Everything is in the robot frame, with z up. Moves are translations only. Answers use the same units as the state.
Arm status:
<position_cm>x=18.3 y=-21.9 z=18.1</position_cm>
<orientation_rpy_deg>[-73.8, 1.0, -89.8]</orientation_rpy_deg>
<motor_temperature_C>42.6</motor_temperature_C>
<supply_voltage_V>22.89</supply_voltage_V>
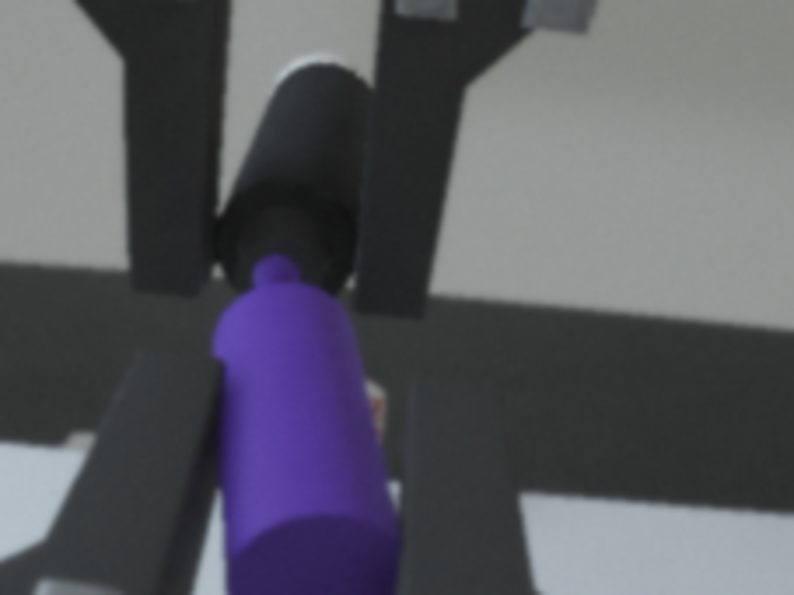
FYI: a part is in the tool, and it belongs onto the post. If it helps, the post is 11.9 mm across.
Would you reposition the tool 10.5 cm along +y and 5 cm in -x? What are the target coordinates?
x=13.3 y=-11.4 z=18.1
